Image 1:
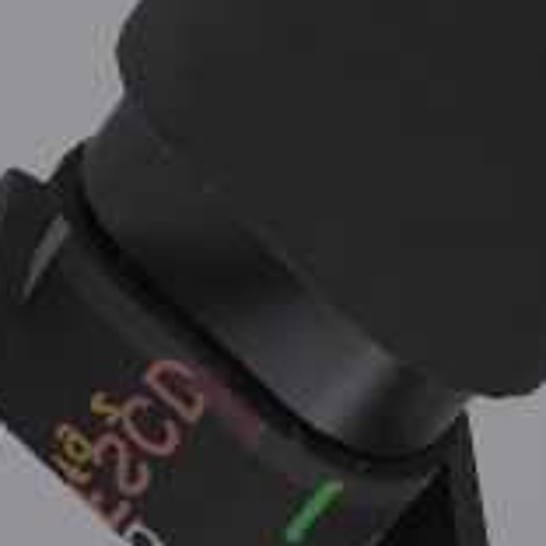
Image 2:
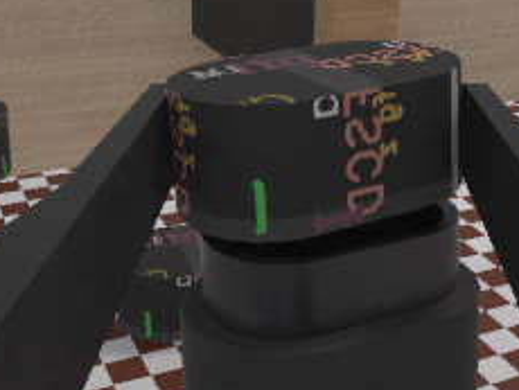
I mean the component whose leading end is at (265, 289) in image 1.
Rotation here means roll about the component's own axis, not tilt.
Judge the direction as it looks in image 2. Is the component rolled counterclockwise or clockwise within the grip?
Counterclockwise

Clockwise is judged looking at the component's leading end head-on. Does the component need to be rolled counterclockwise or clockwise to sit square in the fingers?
Counterclockwise
